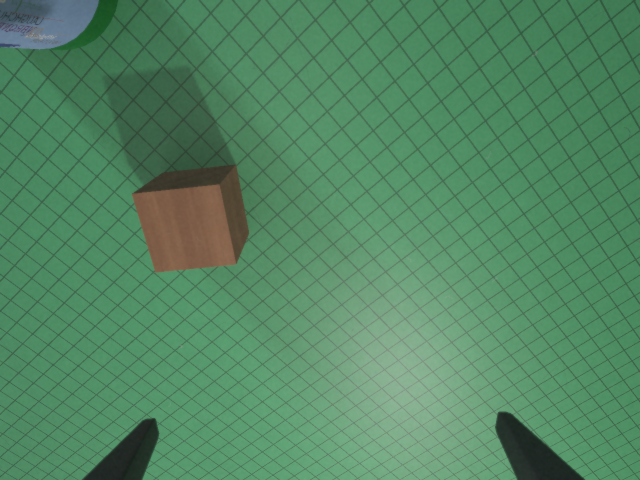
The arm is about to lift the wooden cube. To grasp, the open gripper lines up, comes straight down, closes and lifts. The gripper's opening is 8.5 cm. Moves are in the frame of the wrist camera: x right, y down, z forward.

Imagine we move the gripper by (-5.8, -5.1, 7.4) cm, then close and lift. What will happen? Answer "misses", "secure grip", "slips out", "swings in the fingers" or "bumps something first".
secure grip

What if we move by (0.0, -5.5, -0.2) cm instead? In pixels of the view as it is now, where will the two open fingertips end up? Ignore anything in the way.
(153, 206) and (500, 198)

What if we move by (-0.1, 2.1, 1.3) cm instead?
(173, 478) and (474, 472)
